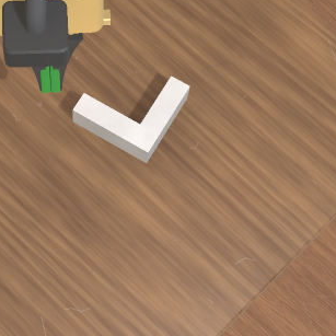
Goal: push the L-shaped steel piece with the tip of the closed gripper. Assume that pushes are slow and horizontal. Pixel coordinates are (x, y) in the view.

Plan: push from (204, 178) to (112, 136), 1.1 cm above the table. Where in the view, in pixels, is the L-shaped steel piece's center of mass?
(135, 121)

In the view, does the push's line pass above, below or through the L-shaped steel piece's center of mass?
Below it

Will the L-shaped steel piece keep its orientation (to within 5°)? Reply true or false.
false
